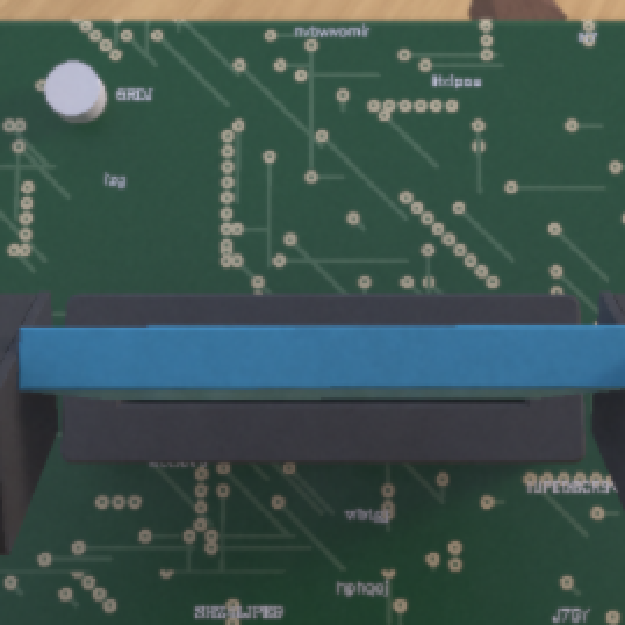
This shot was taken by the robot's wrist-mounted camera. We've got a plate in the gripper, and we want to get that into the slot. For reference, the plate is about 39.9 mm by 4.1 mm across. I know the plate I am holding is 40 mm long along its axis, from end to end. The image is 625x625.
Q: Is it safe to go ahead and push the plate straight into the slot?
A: Yes. It's lined up and straight, so slide it straight in.
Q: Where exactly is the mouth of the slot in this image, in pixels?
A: [323, 377]
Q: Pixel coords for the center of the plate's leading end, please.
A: [323, 377]
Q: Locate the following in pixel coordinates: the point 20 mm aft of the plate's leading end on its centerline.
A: [324, 368]
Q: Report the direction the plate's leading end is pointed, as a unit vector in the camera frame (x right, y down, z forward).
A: [0.00, 0.20, 0.98]
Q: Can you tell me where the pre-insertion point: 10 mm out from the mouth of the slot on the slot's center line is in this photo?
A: [323, 374]
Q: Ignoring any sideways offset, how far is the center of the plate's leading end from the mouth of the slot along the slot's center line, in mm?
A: Unclear when looking along the axis: roughly 2 to 17 mm. A look from the side would settle it.
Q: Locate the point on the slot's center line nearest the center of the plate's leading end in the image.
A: [323, 374]
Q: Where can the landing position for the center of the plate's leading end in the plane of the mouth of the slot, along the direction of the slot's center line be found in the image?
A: [323, 380]
